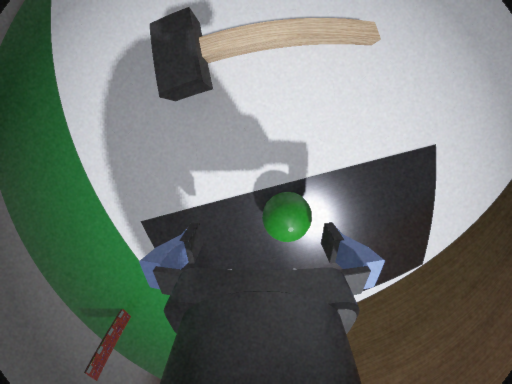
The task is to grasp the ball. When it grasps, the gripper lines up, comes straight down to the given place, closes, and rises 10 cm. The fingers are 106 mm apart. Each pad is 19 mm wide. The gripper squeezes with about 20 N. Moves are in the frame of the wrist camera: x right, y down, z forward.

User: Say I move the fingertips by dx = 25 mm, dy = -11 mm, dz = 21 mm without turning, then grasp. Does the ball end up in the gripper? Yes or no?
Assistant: Yes

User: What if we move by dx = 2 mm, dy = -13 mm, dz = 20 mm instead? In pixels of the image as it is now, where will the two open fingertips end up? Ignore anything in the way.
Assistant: (208, 216) and (317, 215)

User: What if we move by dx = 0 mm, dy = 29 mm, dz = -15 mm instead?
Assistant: (199, 271) and (325, 270)

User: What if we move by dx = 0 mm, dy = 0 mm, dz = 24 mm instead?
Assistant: (208, 228) and (314, 228)

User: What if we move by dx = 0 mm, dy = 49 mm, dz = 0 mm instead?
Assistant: (205, 283) and (318, 283)

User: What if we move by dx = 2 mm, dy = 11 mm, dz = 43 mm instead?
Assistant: (214, 235) and (310, 234)

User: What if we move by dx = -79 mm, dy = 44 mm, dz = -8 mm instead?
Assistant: (130, 272) and (231, 285)

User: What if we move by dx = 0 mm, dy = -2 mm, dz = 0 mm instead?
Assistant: (201, 231) and (322, 231)

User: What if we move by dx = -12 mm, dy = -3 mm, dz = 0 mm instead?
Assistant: (189, 230) and (309, 231)
